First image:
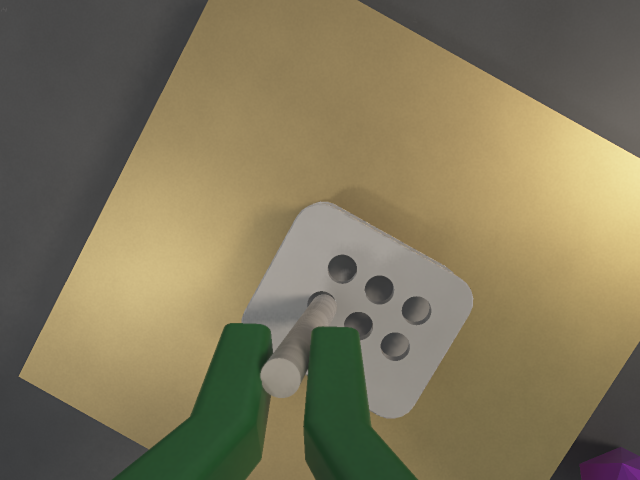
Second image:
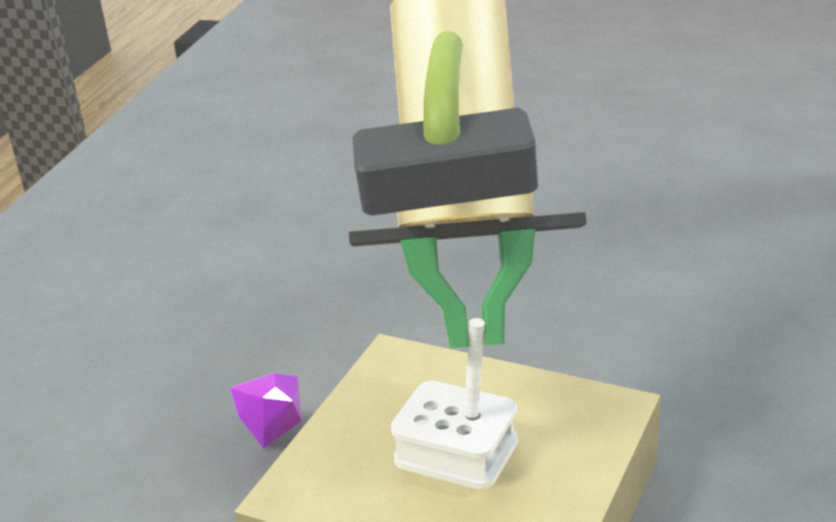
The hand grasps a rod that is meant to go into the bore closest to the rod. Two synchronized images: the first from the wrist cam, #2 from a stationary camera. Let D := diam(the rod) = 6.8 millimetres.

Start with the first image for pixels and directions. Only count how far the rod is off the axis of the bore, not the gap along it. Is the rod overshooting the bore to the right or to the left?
right
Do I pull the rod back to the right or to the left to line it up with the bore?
left
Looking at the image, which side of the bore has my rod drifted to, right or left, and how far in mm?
Right, 1 mm
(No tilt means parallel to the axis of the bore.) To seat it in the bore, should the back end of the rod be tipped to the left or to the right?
right
